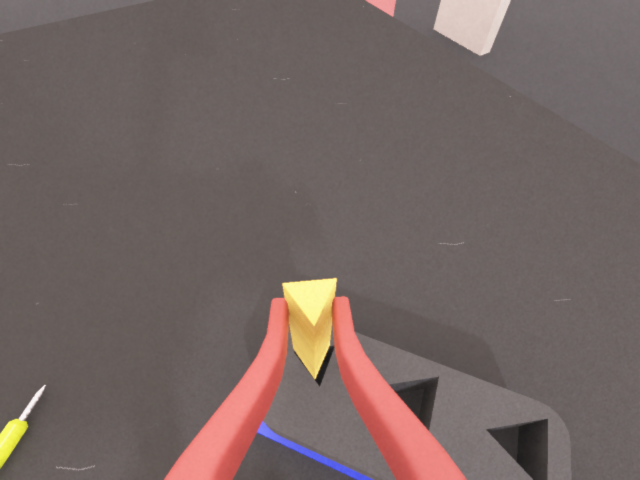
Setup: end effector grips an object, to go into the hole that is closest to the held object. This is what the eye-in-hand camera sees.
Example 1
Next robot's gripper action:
Turn the object 2° anticlockwise, as seen from its tail end. Shift the object 2 mm to the right and 1 mm away from the viewer. Then slide it straight in.
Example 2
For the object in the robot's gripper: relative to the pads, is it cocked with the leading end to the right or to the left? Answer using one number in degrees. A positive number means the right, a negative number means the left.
0
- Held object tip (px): [312, 357]
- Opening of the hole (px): [316, 360]
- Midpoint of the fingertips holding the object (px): [310, 306]
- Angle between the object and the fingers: 62°
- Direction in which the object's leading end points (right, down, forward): [-0.01, 0.57, 0.82]
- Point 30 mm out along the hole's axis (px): [316, 339]
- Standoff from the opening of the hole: 10 mm
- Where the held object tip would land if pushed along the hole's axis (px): [312, 363]
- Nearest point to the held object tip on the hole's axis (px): [316, 354]
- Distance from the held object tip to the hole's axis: 2 mm
